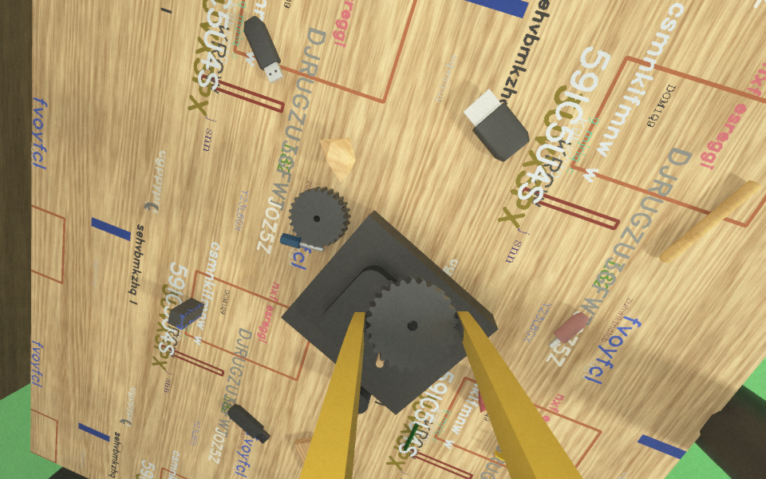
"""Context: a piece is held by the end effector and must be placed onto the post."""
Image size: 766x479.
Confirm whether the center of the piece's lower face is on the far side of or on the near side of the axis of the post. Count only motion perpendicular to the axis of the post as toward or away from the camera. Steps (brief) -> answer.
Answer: Leading end at (408, 318), post at (379, 364)
Gap along the axis ≈ 11.8 mm
Pushed straight on, it lands at (410, 309)
Its miss has a component of 60.7 px to the near side
Scale that way ≈ 1.35 px/mm
Offset = 60.7 / 1.35 = 45.0 mm
Final answer: near side

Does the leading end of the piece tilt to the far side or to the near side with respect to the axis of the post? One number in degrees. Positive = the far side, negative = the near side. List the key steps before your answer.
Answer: Leading end at (408, 318)
10 mm back along its center line: (410, 322)
If it were straight, that would be at (407, 326)
The difference has a component of 4.6 px to the near side
At about 1.58 px/mm, that's 4.6 / 1.58 = 2.9 mm
Its tail end leans asin(2.9 / 10) = 17° that way, so its leading end points to the far side
Final answer: 17

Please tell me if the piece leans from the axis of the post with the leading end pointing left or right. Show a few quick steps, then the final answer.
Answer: Leading end at (408, 318)
10 mm back along its center line: (410, 322)
If it were straight, that would be at (407, 326)
The difference has a component of 2.3 px right
At about 1.78 px/mm, that's 2.3 / 1.78 = 1.3 mm
Its tail end leans asin(1.3 / 10) = 7° that way, so its leading end points left
Final answer: left

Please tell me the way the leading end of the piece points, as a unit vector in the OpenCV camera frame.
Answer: [-0.02, 0.01, 1.00]

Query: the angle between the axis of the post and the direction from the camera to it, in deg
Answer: 37

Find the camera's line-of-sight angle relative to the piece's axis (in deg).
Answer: 14

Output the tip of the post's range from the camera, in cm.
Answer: 23.6 cm
